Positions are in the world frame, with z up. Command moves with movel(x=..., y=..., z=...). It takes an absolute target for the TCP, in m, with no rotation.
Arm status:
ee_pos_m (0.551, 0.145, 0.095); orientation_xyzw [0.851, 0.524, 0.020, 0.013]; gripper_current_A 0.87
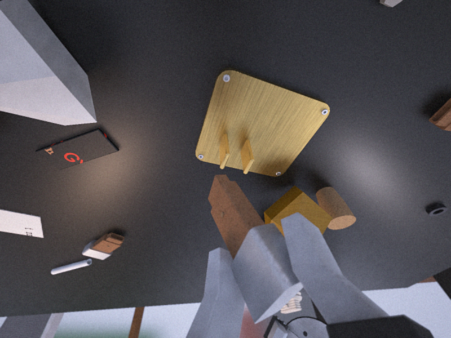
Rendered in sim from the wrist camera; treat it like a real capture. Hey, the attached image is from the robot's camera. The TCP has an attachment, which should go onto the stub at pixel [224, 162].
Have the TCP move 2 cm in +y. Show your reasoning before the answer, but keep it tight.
Now at (0.551, 0.145, 0.095)
Move by (0.000, 0.020, 0.000)
x: 0.551 + 0.000 = 0.551
y: 0.145 + 0.020 = 0.165
z: 0.095 + 0.000 = 0.095
Final answer: movel(x=0.551, y=0.165, z=0.095)
